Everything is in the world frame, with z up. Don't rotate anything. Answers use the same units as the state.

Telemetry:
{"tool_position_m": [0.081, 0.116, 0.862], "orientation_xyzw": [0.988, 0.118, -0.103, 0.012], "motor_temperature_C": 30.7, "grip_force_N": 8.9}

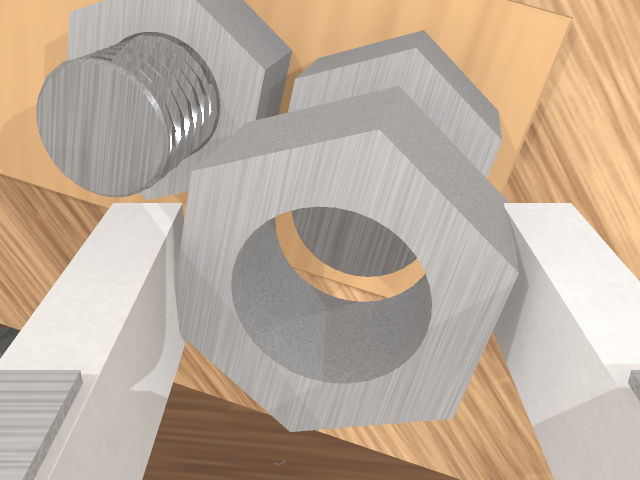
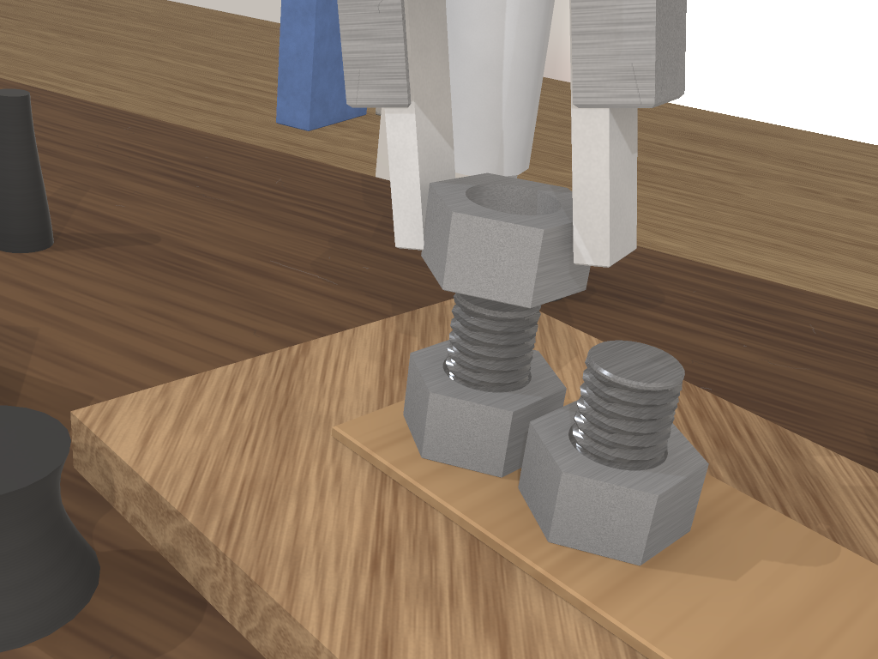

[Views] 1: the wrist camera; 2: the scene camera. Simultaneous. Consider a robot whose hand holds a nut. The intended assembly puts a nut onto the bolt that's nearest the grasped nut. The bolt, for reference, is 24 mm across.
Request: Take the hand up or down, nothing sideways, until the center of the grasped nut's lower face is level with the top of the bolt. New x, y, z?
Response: [0.081, 0.116, 0.856]
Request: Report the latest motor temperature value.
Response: 30.7 C
